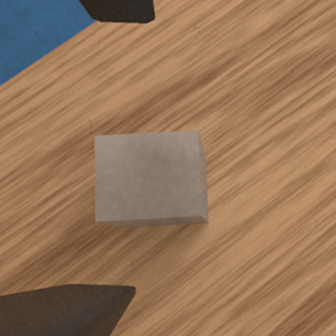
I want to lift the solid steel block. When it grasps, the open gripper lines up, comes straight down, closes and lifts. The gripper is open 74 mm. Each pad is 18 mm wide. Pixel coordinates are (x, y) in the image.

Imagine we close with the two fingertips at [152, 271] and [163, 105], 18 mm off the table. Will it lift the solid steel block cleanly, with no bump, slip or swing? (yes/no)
yes
